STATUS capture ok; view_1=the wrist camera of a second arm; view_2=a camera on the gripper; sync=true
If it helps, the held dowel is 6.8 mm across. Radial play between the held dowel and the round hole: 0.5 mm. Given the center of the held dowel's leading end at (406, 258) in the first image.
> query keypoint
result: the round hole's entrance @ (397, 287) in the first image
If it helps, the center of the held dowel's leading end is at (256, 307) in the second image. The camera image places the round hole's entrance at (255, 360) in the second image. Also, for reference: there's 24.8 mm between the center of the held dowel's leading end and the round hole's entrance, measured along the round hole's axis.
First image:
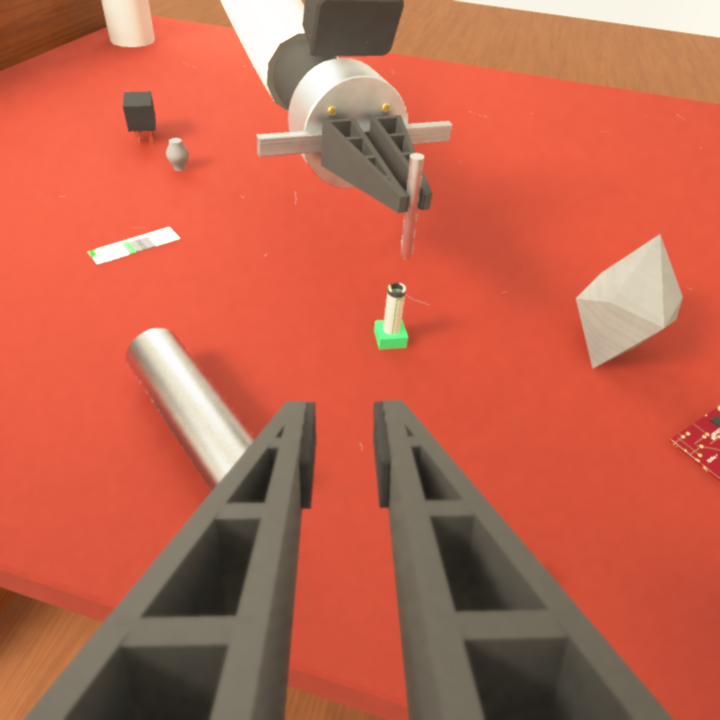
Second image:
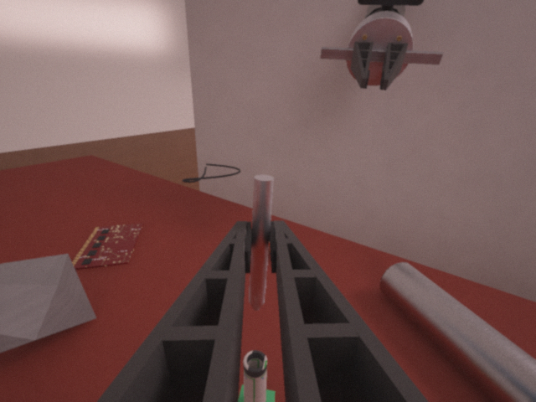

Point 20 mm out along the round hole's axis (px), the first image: (401, 259)
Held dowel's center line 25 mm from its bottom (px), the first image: (410, 218)
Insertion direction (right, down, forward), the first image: [-0.06, 0.71, 0.70]
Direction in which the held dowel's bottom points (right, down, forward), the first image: [-0.03, 0.70, 0.71]
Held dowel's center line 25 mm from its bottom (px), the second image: (259, 259)
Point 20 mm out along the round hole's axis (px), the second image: (255, 327)
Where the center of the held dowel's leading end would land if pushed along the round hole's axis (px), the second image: (255, 348)
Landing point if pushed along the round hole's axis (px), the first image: (400, 293)

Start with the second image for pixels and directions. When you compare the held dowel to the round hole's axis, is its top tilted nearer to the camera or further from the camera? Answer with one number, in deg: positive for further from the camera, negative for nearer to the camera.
0

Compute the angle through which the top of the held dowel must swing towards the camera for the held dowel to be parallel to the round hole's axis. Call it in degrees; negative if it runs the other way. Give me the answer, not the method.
0

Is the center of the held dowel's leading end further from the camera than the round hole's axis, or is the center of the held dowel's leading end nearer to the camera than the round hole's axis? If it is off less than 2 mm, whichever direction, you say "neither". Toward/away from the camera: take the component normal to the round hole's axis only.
Further

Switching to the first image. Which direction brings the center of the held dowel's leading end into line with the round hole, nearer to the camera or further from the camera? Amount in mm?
Further, 5 mm
